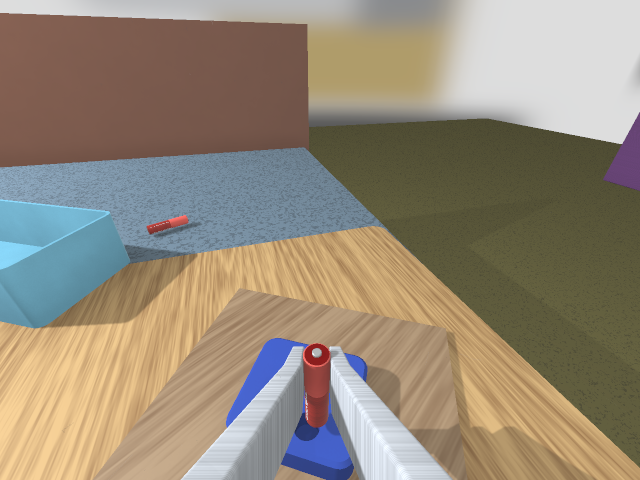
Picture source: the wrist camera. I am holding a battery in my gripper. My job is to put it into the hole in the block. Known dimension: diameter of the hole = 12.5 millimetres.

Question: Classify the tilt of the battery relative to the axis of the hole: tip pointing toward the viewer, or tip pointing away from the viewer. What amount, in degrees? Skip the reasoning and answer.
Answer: 0°
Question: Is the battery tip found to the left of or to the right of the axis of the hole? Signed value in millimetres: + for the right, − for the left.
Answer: 4.8
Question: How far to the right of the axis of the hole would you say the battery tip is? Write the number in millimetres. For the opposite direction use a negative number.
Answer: 4.8
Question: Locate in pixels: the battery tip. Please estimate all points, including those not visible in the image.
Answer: (316, 415)
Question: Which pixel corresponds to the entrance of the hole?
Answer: (306, 426)
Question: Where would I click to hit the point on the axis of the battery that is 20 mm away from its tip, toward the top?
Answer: (316, 390)
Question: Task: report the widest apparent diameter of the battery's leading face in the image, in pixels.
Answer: 23 px
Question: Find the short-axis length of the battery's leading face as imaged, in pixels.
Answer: 22 px
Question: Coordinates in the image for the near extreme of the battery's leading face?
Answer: (317, 427)
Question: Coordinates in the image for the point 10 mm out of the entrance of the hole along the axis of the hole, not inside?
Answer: (306, 414)
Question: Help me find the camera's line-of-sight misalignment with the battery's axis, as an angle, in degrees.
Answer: 27°
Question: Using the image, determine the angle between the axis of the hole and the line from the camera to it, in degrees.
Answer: 25°
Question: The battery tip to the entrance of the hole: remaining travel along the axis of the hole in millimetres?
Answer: 6.3 mm
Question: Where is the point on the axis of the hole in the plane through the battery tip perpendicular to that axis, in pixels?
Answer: (306, 419)
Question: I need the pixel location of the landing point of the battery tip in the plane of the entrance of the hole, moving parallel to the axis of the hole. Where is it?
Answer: (316, 422)
